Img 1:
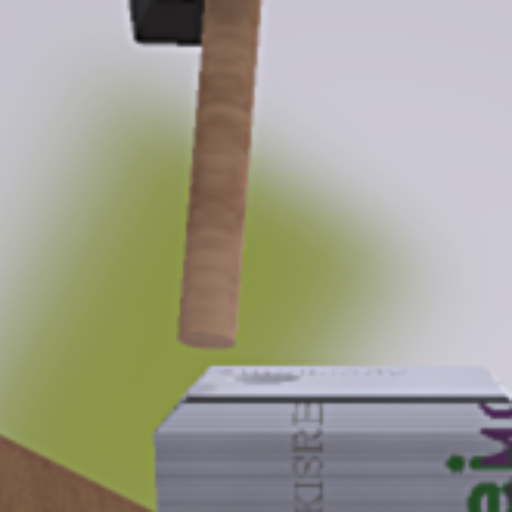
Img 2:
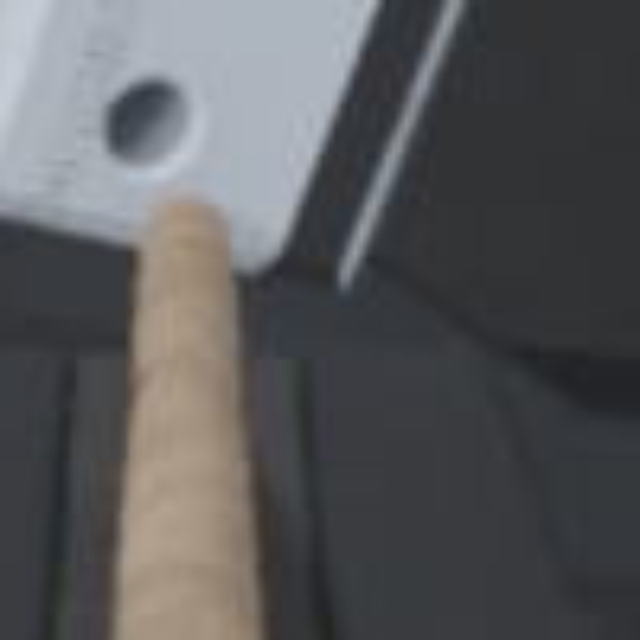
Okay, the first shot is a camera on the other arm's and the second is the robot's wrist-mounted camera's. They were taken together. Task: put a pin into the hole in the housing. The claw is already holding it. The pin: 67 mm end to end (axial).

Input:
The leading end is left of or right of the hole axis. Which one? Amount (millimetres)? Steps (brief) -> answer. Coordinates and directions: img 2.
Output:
Leading end at x=186, y=239, hole at x=151, y=128
Gap along the axis ≈ 3.6 mm
Pushed straight in, it lands at x=165, y=215
Its miss has a component of 13.8 px right
Scale that way ≈ 16.48 px/mm
Offset = 13.8 / 16.48 = 0.8 mm
Final answer: 0.8 mm right

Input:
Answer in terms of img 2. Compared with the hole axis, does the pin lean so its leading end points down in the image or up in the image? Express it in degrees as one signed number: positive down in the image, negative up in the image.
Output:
11

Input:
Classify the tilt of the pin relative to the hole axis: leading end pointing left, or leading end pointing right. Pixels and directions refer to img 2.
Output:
right

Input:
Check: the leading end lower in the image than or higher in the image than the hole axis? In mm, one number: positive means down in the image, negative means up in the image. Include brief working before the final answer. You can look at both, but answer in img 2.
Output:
Leading end at x=186, y=239, hole at x=151, y=128
Gap along the axis ≈ 3.6 mm
Pushed straight in, it lands at x=165, y=215
Its miss has a component of 89.0 px down in the image
Scale that way ≈ 16.07 px/mm
Offset = 89.0 / 16.07 = 5.5 mm
Final answer: 5.5

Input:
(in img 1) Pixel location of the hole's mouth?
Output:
x=264, y=378

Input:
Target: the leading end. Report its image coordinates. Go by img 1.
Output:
x=206, y=341

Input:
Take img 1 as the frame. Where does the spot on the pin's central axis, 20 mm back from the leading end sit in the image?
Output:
x=223, y=126

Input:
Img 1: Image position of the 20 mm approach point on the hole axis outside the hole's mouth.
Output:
x=260, y=148

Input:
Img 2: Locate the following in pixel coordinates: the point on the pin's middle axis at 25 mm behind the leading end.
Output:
x=186, y=352

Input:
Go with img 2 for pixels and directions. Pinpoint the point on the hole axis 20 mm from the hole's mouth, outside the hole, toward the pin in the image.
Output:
x=281, y=265

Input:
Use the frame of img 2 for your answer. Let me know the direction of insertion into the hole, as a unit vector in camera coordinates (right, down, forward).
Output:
[-0.32, -0.43, 0.84]

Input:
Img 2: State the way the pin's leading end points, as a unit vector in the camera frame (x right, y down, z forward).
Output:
[0.02, -0.27, 0.96]

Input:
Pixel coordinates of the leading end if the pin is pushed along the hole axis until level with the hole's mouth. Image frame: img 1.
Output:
x=207, y=382

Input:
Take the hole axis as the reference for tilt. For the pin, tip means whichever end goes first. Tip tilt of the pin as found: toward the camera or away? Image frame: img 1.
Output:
As found, the tip is tilted 22° toward the camera.

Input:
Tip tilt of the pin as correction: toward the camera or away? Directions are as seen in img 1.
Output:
As correction, the tip should be tilted 22° away from the camera.
